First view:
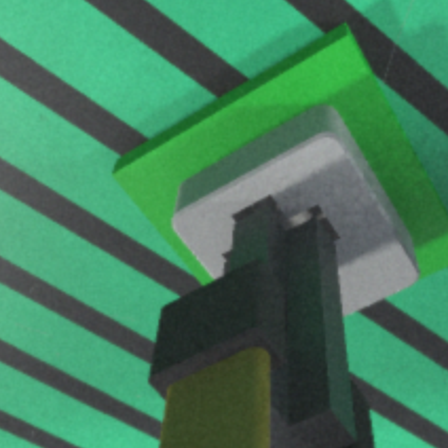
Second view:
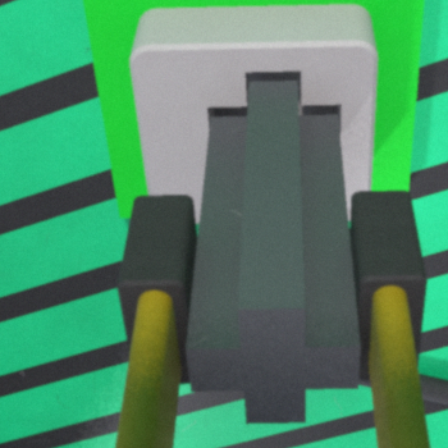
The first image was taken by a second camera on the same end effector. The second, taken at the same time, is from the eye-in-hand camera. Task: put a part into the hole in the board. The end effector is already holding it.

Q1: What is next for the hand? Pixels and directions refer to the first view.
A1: It's lined up and straight, so guide it straight in.

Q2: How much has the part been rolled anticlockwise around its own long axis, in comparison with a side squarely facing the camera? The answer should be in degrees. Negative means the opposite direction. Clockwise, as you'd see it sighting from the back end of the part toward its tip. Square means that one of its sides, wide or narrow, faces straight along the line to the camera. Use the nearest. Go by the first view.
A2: +30.9
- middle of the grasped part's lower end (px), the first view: (279, 253)
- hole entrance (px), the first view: (280, 246)
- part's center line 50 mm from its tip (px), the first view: (279, 416)
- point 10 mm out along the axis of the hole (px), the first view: (280, 271)
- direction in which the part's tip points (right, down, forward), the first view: [0.00, -0.62, 0.78]
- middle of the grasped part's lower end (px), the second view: (274, 135)
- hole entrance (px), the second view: (274, 128)
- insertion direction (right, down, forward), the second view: [-0.01, -0.62, 0.79]
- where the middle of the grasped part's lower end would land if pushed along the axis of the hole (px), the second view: (274, 127)
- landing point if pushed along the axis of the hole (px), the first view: (279, 247)
